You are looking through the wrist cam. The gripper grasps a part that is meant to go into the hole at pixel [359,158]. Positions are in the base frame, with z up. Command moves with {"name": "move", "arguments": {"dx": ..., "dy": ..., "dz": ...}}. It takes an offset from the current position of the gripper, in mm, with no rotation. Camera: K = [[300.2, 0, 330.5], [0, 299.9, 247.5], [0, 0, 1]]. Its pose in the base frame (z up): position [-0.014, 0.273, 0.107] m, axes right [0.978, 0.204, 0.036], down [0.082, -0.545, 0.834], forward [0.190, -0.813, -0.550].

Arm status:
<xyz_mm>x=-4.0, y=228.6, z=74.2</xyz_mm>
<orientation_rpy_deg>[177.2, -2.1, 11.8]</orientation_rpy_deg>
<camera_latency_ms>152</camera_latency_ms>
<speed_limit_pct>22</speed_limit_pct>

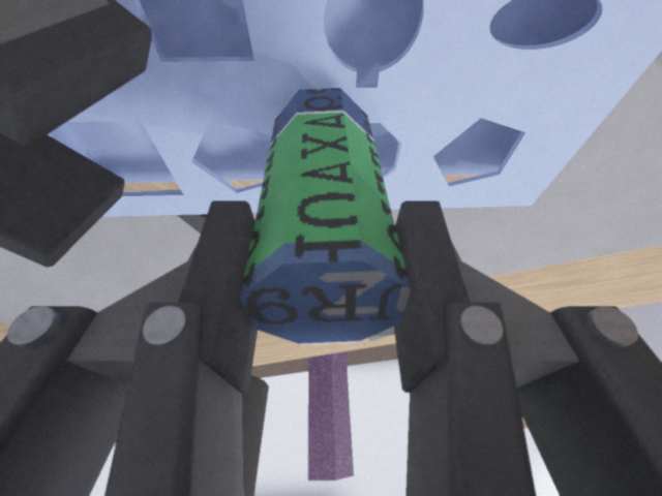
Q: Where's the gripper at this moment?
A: x=-4.0, y=228.6, z=74.2
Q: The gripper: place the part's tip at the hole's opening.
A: {"name": "move", "arguments": {"dx": 14.6, "dy": -12.1, "dz": -7.9}}
